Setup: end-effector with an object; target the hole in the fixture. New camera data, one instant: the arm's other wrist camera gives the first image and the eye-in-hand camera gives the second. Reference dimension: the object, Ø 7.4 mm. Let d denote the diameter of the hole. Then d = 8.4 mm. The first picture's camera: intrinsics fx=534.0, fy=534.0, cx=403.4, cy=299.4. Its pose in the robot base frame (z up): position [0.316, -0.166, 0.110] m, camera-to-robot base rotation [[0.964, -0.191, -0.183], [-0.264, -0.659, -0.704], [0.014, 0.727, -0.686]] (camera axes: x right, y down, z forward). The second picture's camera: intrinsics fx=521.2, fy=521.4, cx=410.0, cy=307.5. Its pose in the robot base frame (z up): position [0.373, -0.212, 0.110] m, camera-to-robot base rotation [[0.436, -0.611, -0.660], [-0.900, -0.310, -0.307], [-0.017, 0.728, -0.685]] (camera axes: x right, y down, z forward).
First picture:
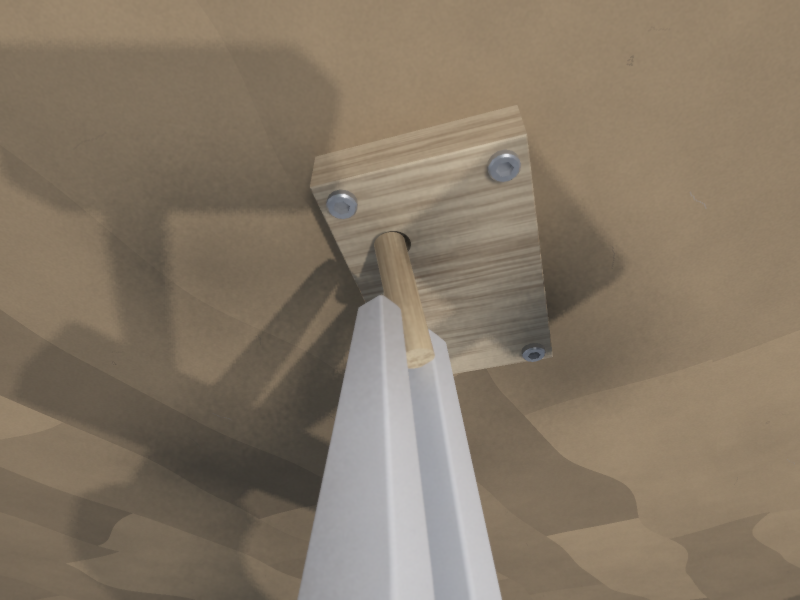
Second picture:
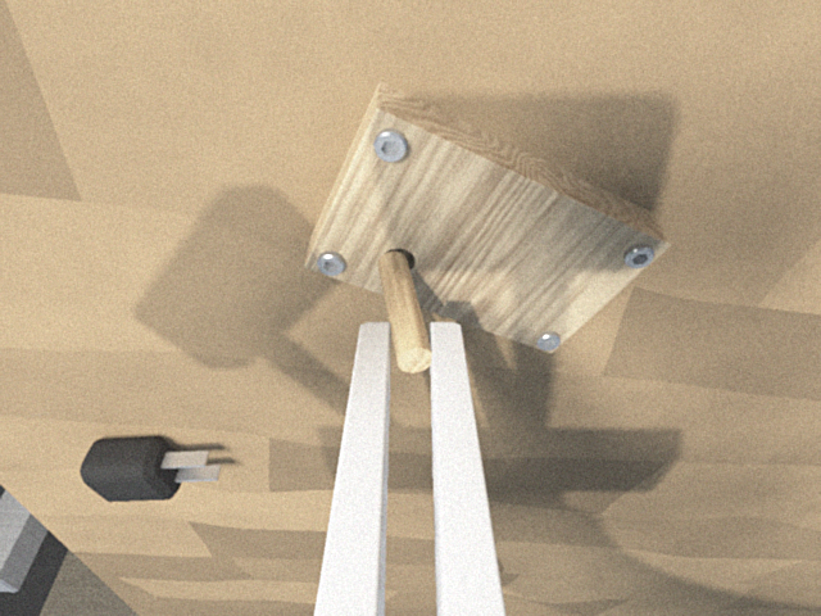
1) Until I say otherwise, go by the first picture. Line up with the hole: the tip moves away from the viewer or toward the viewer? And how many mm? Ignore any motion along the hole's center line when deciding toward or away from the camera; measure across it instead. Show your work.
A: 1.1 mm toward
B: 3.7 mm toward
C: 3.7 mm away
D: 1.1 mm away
The first picture: tip at x=389, y=243, hole at x=393, y=244
The second picture: tip at x=392, y=263, hole at x=398, y=261
Let g be the gap along the axis, d the offset away from the first picture's camera, and s the offset to the right in the first picture
s ≈ -1.0 mm
In the first picture it looks -0.3 mm out along the axis: 0.65 g + 0.76 d = -0.3
In the second picture it looks -1.5 mm across the axis (right is positive): 0.77 d + 0.63 s = -1.5
Solving: g = 0.9 mm, d = -1.1 mm
Answer: D
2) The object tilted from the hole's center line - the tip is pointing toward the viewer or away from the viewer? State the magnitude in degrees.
5 deg toward
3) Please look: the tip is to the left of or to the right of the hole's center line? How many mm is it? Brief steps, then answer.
Tip at x=389, y=243, hole at x=393, y=244
Gap along the axis ≈ 0.9 mm
Pushed straight in, it lands at x=389, y=240
Its miss has a component of 4.2 px to the left
Scale that way ≈ 4.21 px/mm
Offset = 4.2 / 4.21 = 1.0 mm
Answer: 1.0 mm left
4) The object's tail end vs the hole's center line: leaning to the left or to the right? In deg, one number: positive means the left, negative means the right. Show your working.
Tip at x=389, y=243
30 mm back along its center line: x=414, y=349
If it were straight, that would be at x=388, y=342
The difference has a component of 26.3 px to the right
At about 5.0 px/mm, that's 26.3 / 5.0 = 5.3 mm
Its tail end leans asin(5.3 / 30) = 10° that way, so its tip points to the left
Answer: -10
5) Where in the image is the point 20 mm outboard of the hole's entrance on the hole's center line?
x=393, y=306
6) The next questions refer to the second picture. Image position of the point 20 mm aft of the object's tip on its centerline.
x=405, y=319
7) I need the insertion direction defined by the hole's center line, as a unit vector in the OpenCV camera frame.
[0.02, -0.73, 0.69]
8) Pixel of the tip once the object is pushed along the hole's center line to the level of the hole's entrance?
x=392, y=261
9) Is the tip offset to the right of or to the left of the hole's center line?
Left
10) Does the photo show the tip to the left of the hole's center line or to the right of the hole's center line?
Left
